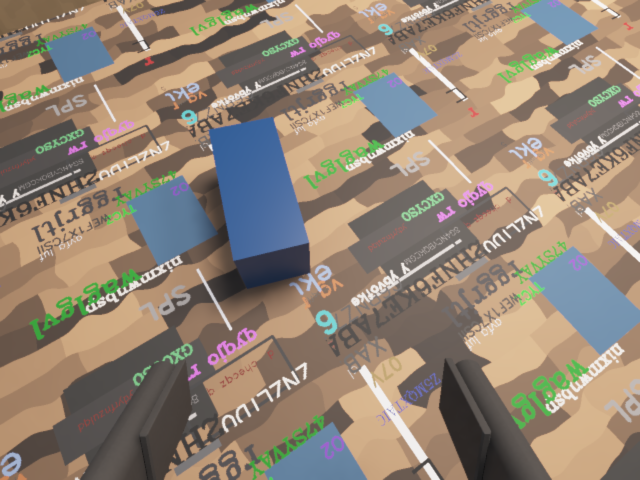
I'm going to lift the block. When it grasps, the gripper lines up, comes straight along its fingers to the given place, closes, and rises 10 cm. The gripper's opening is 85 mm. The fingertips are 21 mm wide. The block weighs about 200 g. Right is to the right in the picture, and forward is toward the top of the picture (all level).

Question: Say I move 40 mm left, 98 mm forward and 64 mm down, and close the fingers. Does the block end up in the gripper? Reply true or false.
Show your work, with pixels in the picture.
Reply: Open fingertips: (177, 220) and (321, 219)
Their height above the table: 53 mm
Way in: clear.
The fingers overlap it by 5 mm from their tips.
Width at the pads: 46 mm
Once gripped, the pads press on it about 10° from head-on.
Weight: about 200 g
Center of mass: (260, 202)
The pads can hold that.
Answer: true
